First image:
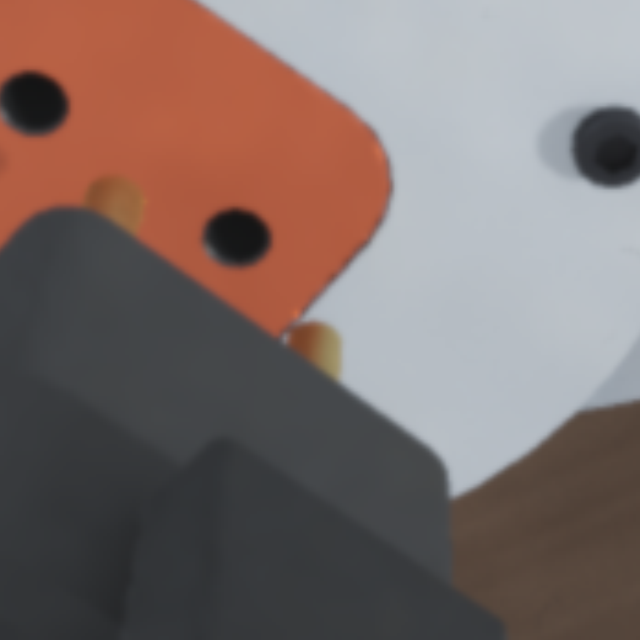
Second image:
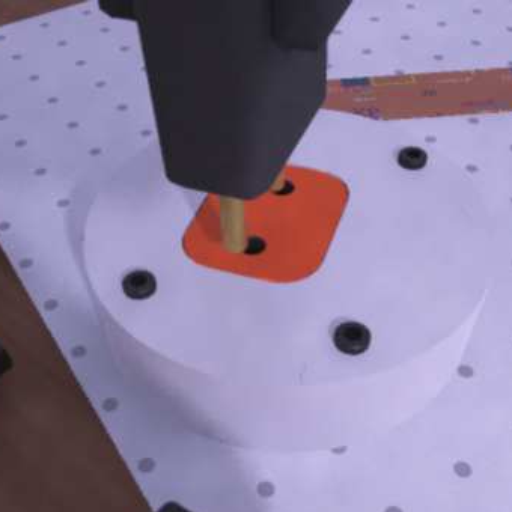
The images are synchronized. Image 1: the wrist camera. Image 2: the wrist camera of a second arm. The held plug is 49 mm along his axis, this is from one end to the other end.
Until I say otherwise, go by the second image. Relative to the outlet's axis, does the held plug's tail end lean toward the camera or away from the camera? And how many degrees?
Away, 1°
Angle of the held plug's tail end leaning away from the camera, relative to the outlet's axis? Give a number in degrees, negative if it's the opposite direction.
1
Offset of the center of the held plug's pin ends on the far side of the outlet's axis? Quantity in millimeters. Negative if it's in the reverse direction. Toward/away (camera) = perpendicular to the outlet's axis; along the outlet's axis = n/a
-7.6
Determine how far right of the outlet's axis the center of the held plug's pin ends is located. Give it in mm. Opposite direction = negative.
-2.5
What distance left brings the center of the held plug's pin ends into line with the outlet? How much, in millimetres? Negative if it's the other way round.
-2.5
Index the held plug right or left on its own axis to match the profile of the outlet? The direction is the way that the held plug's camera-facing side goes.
Right
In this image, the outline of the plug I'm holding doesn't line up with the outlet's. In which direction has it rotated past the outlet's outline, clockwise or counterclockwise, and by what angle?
Clockwise, 3°.
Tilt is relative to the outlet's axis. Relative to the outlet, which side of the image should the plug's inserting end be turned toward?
Left
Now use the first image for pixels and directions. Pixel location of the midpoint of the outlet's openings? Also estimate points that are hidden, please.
[136, 172]
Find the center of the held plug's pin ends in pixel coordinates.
[217, 270]
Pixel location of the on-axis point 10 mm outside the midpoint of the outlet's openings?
[121, 240]
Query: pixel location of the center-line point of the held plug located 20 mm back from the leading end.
[185, 444]
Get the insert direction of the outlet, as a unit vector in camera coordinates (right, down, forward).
[0.00, -0.46, 0.89]
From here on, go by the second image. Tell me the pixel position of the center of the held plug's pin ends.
[255, 215]
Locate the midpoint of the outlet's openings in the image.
[267, 215]
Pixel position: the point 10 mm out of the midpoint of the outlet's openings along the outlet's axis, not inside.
[267, 174]
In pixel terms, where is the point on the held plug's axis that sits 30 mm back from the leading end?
[245, 59]
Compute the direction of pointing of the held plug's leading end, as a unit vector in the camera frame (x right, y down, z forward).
[0.07, 0.62, 0.78]
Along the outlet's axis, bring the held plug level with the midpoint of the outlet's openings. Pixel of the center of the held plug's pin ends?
[255, 240]
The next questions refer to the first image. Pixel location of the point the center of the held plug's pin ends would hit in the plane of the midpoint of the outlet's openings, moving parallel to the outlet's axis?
[222, 226]
